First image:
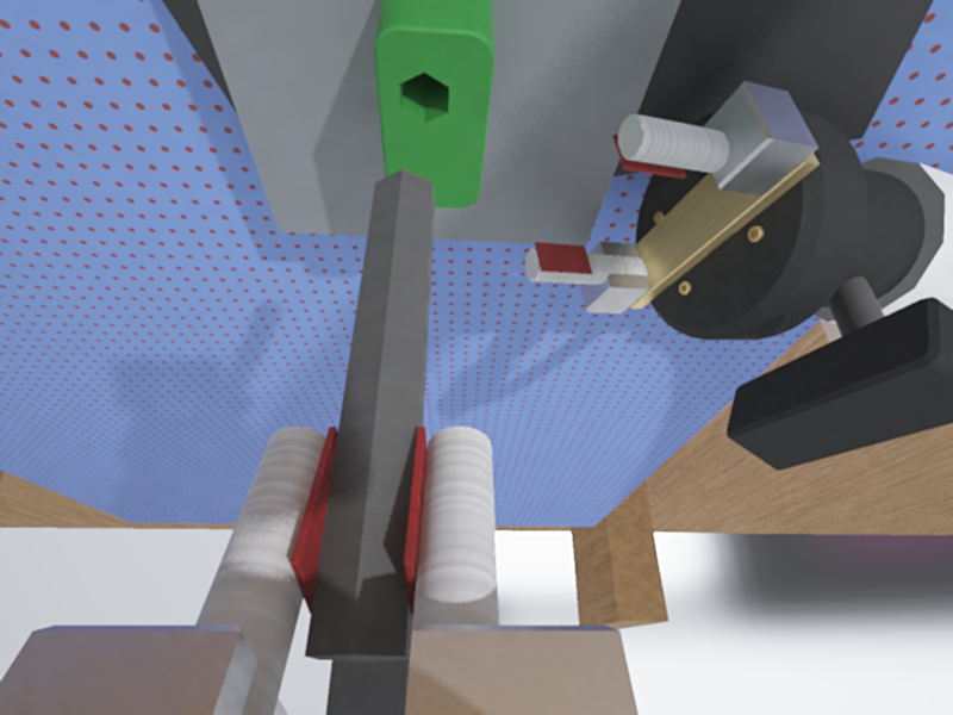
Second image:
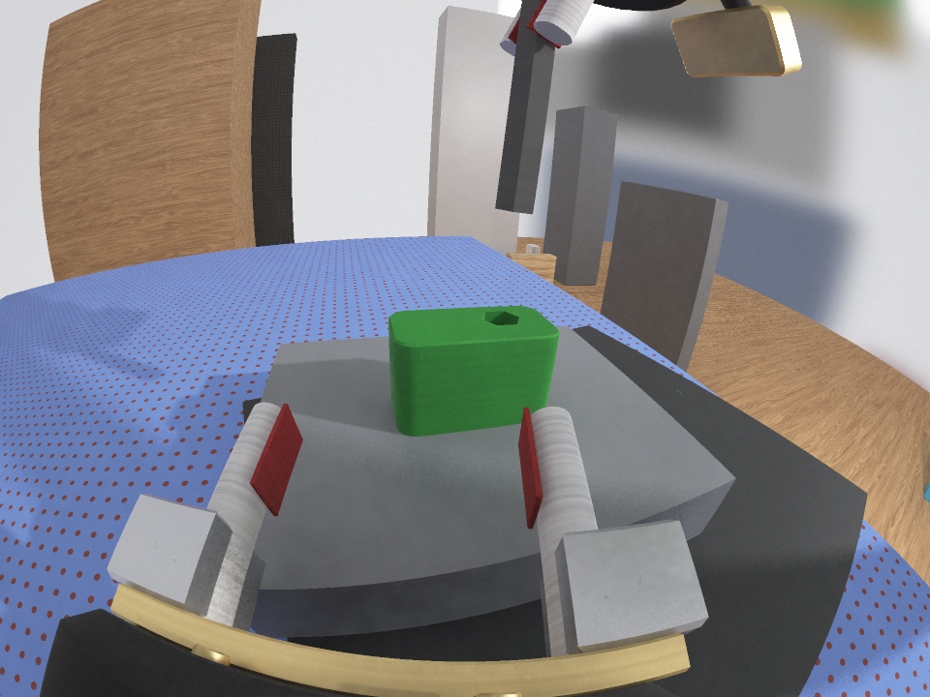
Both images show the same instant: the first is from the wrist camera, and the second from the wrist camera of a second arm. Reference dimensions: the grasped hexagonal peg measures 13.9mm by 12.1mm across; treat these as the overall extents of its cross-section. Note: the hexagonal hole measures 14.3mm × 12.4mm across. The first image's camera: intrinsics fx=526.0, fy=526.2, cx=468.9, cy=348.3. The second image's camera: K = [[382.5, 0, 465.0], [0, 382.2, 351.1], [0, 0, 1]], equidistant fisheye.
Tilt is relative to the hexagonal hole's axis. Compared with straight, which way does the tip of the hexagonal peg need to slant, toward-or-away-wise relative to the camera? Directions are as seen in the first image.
Toward the camera
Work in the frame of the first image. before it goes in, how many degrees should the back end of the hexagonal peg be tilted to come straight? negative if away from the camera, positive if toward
-3.4°
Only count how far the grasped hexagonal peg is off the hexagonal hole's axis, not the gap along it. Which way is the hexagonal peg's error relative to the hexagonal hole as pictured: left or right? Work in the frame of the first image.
Left
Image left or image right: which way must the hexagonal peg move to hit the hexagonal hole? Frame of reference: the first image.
Image right
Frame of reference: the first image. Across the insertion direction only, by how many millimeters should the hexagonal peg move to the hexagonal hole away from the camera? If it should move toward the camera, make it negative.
+2 mm
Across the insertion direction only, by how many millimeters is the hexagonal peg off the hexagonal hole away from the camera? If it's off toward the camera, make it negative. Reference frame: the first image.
-2 mm
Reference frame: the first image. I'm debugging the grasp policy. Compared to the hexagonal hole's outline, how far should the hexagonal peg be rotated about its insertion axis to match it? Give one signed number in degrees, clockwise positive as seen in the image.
3.9°
